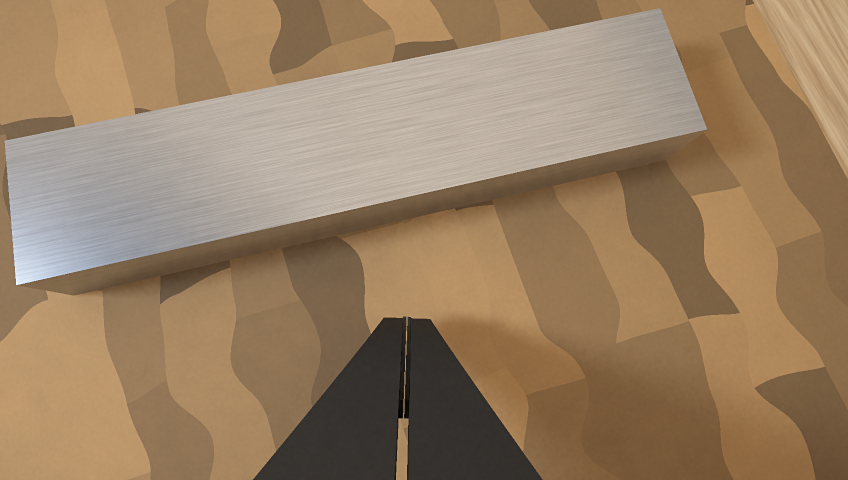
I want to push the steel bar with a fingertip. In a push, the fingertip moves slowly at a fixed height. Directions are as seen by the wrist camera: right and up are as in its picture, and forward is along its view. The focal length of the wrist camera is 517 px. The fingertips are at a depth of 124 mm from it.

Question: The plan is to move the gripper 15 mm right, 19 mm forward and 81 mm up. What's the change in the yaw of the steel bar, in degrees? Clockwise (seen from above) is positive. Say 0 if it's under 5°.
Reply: -32

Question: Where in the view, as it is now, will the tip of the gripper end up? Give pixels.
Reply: (464, 22)

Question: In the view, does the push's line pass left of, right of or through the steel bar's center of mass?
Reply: Right of it
